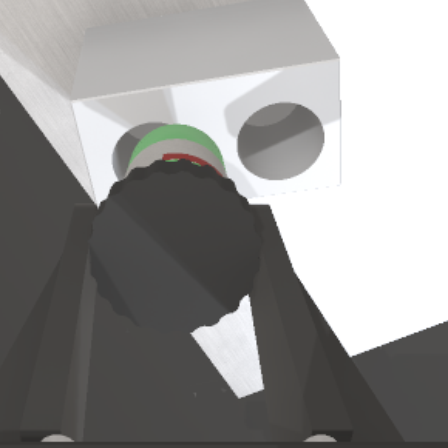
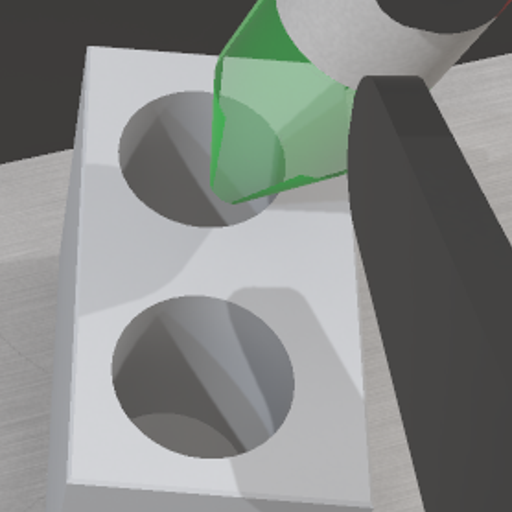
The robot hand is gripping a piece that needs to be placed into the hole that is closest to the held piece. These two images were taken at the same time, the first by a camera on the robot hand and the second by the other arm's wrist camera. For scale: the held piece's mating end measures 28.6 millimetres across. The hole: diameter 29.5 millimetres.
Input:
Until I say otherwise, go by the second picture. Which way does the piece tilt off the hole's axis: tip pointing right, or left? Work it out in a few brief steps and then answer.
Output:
Tip at [228, 186]
30 mm back along its center line: [309, 85]
If it were straight, that would be at [258, 77]
The difference has a component of 51.8 px right
At about 6.48 px/mm, that's 51.8 / 6.48 = 8.0 mm
Its back end leans asin(8.0 / 30) = 15° that way, so its tip points left
Answer: Left
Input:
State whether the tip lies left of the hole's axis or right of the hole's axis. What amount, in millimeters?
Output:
5.7 mm right
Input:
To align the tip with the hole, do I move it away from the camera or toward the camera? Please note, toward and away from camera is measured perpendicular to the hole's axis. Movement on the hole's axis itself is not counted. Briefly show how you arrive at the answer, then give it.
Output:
The second picture: tip at [228, 186], hole at [202, 157]
The first picture: tip at [177, 152], hole at [154, 161]
Let g be the gap along the axis, d the offset away from the second picture's camera, and s the offset to the right in the second picture
s ≈ 5.7 mm
In the second picture it looks -3.7 mm out along the axis: 0.6 g + 0.8 d - 0.01 s = -3.7
In the first picture it looks 7.6 mm across the axis (right is positive): -1.0 d + 0.06 s = 7.6
Solving: g = 3.6 mm, d = -7.3 mm
Answer: Away
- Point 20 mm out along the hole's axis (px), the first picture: [155, 191]
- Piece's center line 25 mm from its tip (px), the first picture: [176, 170]
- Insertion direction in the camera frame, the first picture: [0.00, -0.58, 0.82]
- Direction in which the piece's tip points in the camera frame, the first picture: [0.04, -0.34, 0.94]
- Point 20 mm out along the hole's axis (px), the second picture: [219, 87]
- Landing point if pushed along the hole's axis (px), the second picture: [225, 198]
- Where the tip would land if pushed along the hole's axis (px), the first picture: [176, 147]
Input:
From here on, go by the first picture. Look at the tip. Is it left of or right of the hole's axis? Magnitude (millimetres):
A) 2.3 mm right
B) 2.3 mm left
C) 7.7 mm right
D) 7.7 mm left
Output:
C
